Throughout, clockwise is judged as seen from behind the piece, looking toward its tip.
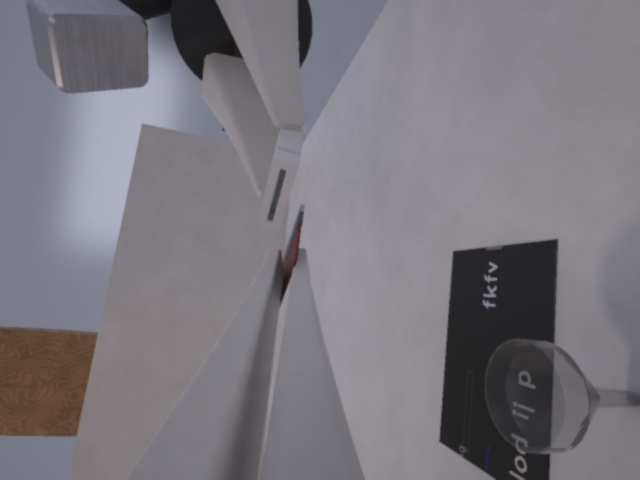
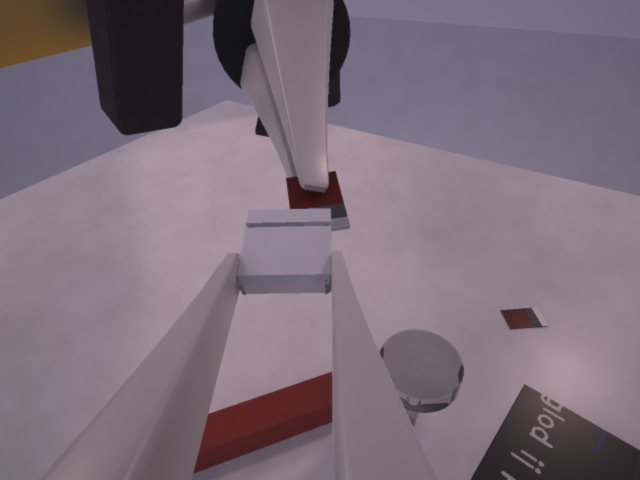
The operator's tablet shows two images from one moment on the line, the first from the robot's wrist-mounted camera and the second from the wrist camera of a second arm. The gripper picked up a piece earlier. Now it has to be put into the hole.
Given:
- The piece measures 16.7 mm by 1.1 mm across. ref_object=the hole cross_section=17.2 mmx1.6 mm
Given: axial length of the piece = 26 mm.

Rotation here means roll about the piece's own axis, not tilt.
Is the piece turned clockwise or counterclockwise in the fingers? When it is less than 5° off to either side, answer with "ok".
clockwise
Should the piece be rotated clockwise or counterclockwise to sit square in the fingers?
counterclockwise
